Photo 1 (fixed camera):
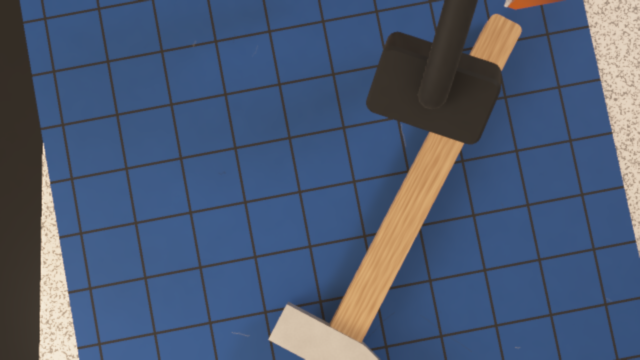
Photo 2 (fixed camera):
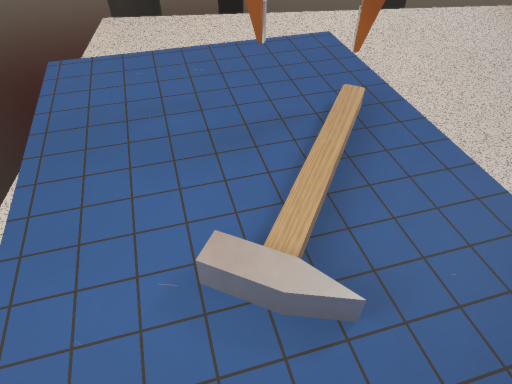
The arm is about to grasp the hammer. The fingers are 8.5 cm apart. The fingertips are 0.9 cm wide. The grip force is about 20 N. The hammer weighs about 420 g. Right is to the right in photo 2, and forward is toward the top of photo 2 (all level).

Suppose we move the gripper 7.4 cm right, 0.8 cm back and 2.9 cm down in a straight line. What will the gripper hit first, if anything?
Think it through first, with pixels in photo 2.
Path of the gripper's tip: (307, 46) to (377, 77)
Height above the table: 5.5 cm to 2.6 cm
Nothing is in the way.
Answer: Nothing
